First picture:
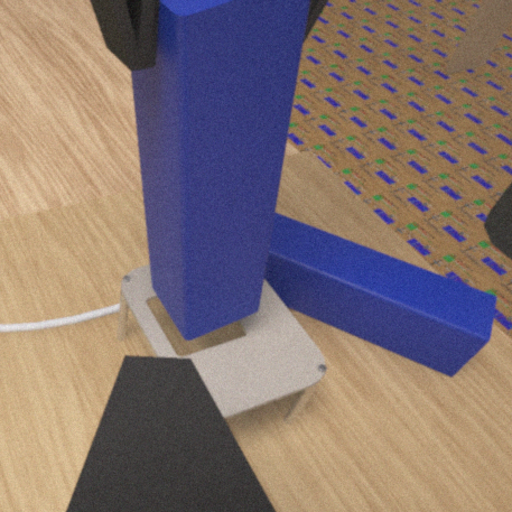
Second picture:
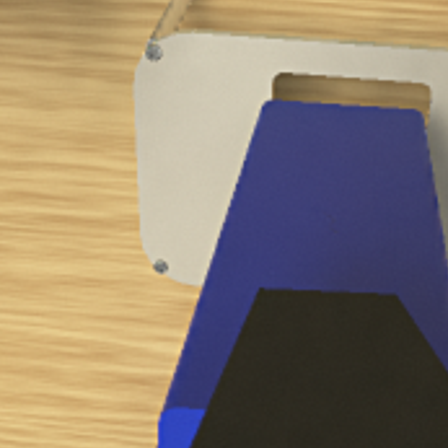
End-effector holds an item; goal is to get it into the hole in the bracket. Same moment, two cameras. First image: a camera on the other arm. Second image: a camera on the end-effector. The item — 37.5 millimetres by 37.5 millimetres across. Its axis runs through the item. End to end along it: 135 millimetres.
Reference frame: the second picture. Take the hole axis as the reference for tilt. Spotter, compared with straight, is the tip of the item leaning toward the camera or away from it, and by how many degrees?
Away from the camera, 10°
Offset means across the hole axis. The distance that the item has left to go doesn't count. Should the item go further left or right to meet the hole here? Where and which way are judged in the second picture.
right
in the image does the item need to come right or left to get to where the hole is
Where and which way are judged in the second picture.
right
